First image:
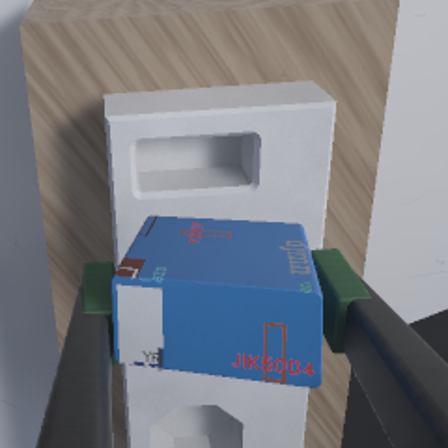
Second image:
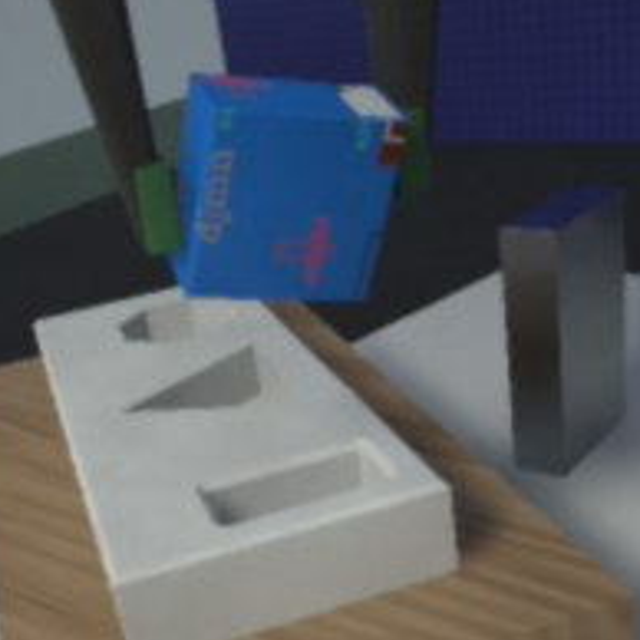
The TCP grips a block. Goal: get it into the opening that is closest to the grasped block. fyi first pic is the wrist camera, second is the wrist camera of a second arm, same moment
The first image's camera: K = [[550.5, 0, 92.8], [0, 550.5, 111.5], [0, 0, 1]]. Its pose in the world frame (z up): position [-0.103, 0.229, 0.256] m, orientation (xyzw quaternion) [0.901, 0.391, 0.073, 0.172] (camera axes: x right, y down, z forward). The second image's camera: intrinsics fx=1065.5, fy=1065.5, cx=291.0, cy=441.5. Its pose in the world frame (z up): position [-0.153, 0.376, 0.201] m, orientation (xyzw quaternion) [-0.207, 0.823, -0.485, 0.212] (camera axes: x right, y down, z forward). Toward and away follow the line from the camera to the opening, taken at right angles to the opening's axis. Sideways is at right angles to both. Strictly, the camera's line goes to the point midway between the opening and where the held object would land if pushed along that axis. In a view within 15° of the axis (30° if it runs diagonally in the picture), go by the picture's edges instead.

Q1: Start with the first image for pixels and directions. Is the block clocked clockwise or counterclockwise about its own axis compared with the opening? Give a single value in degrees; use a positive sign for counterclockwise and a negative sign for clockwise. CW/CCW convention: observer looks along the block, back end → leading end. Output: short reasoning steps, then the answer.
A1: Across its leading end, its midline runs from (146, 249) to (303, 260)
Matched to the opening, that would run from (146, 249) to (303, 260)
So it's rolled about 0°
So: 0

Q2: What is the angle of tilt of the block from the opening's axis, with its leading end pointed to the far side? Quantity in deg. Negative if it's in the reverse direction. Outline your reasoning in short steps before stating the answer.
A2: Leading end at (222, 254)
30 mm back along its center line: (215, 304)
If it were straight, that would be at (250, 335)
The difference has a component of 33.0 px to the near side
At about 3.5 px/mm, that's 33.0 / 3.5 = 9.4 mm
Its back end leans asin(9.4 / 30) = 18° that way, so its leading end points to the far side
So: 18

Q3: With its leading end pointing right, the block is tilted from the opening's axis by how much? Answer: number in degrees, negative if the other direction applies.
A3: 10

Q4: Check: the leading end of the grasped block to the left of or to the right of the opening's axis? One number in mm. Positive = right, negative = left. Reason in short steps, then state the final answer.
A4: Leading end at (222, 254), opening at (195, 166)
Gap along the axis ≈ 51.7 mm
Pushed straight in, it lands at (191, 167)
Its miss has a component of 3.9 px left
Scale that way ≈ 2.78 px/mm
Offset = 3.9 / 2.78 = 1.4 mm
So: -1.4

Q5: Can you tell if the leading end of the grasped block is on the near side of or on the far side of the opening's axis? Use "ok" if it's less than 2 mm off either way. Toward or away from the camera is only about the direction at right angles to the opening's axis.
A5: ok

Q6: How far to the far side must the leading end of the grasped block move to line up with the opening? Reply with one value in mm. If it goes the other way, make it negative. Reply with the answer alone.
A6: -0.1
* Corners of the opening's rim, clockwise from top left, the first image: (135, 144), (255, 136), (253, 188), (137, 195)
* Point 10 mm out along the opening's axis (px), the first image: (200, 179)
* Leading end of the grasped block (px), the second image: (266, 277)
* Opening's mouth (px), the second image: (295, 480)
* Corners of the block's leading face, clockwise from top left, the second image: (165, 254), (338, 258), (368, 301), (185, 299)
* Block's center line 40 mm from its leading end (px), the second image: (298, 103)
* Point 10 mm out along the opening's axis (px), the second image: (289, 444)
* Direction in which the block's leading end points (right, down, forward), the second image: [-0.18, 0.80, 0.58]
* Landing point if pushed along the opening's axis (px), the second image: (300, 478)

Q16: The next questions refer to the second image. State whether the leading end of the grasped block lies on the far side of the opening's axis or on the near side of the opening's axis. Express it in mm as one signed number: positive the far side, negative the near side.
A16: 0.8

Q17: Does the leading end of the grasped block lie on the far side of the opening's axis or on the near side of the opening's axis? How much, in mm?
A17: Far side, 0.8 mm

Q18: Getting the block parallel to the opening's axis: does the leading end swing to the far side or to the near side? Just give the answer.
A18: Near side

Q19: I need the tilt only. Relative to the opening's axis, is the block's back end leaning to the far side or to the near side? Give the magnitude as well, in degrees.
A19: Near side, 11°
